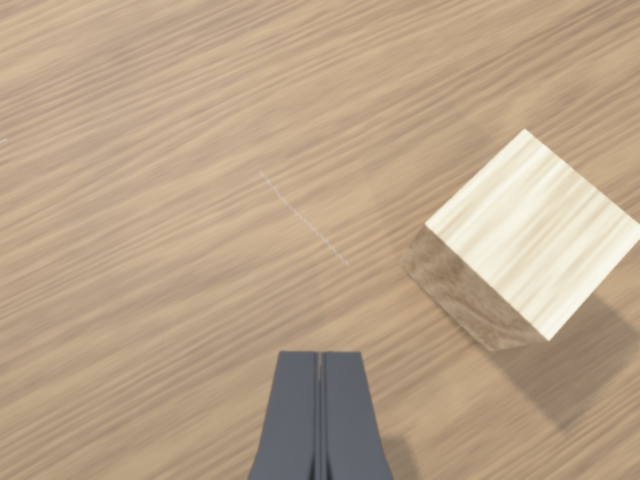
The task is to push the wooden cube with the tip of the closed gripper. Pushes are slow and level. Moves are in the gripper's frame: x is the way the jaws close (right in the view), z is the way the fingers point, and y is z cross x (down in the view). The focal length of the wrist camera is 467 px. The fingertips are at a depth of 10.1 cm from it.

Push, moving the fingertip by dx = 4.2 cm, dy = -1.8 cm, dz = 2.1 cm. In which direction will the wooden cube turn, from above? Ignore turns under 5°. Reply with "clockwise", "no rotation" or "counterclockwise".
no rotation
